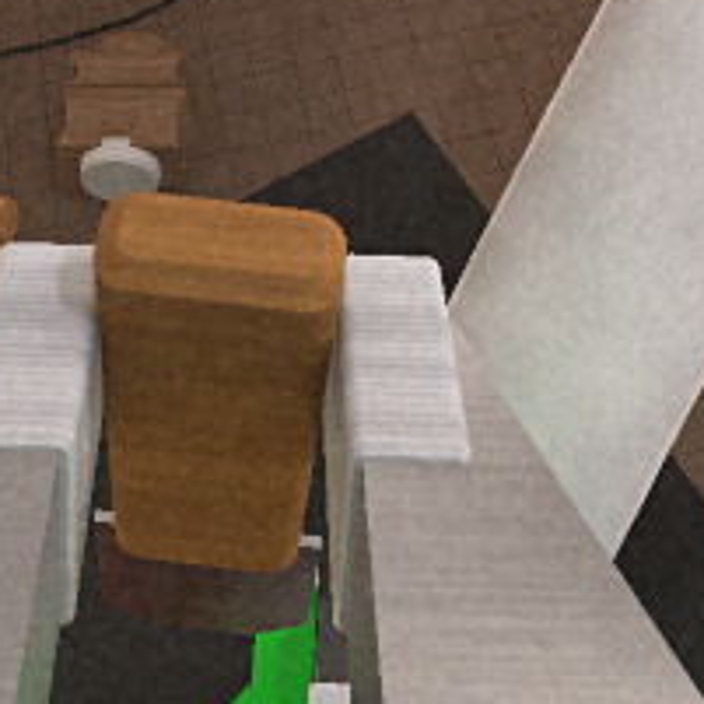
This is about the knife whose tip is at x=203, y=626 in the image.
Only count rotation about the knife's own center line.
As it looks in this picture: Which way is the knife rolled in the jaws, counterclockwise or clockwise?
clockwise
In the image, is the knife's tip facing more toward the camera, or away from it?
away
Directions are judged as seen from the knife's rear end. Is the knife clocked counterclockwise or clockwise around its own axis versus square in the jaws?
clockwise
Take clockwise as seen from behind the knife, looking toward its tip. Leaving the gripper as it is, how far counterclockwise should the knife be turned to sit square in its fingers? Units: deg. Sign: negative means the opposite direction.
5
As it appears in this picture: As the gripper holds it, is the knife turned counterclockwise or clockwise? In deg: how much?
5° clockwise
